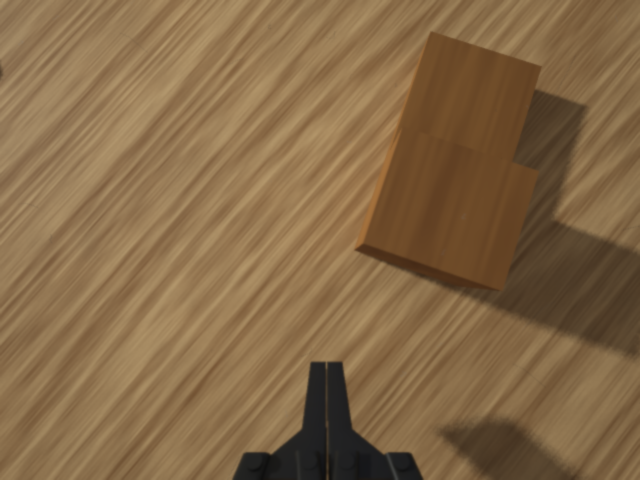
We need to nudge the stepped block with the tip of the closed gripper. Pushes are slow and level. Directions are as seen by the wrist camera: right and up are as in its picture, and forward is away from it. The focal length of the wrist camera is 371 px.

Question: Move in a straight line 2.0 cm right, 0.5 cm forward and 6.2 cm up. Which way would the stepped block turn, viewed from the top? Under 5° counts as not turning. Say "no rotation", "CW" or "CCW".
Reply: CW

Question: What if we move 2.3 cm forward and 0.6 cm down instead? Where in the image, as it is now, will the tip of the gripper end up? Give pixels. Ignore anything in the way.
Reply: [325, 372]

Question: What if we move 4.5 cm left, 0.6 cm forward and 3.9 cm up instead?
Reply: [209, 273]

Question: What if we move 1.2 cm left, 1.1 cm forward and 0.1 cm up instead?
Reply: [295, 365]

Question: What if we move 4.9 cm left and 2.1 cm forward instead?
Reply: [211, 361]

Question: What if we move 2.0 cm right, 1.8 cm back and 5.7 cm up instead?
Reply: [390, 223]

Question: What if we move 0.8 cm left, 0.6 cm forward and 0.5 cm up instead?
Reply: [307, 361]
